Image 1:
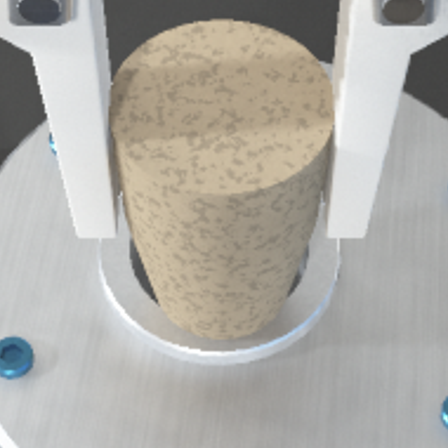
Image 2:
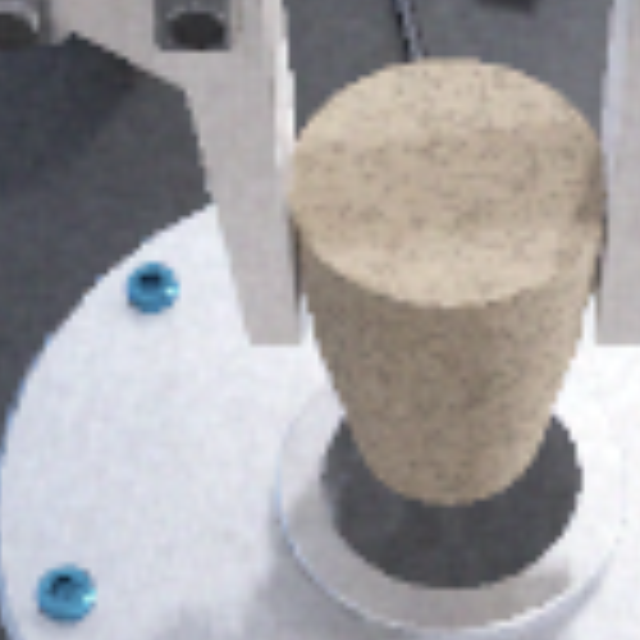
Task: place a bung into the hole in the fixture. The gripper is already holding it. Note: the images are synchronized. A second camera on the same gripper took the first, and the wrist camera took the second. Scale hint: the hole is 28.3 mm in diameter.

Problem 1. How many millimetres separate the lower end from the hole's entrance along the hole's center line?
0 mm
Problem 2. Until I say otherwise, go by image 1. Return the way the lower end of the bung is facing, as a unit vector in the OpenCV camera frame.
[0.00, 0.61, 0.80]
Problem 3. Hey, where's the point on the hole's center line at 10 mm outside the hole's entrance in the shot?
x=219, y=210
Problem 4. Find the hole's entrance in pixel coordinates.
x=219, y=246
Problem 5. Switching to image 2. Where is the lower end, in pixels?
x=447, y=422
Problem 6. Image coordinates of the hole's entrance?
x=451, y=474
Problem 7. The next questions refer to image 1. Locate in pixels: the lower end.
x=221, y=280
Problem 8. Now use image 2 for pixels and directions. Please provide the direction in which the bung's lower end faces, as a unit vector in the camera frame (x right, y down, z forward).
[0.00, 0.61, 0.80]
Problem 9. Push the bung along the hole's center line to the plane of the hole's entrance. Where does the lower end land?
x=447, y=424
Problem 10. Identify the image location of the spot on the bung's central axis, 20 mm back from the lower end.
x=447, y=317
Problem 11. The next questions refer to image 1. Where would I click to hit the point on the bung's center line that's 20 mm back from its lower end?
x=221, y=204
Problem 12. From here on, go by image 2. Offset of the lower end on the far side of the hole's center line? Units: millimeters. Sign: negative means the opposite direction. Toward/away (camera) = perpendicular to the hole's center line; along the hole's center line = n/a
7
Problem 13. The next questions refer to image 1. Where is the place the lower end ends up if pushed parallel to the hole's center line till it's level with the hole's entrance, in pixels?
x=221, y=281
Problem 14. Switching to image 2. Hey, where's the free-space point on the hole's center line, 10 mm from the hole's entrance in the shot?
x=450, y=424
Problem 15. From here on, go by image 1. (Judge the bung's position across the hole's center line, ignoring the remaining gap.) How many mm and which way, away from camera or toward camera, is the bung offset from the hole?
7 mm toward the camera.
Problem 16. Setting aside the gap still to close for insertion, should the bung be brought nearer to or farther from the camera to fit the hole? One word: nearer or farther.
farther
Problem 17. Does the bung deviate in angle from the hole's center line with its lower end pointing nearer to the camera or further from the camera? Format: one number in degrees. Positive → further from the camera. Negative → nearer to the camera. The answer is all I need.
-1
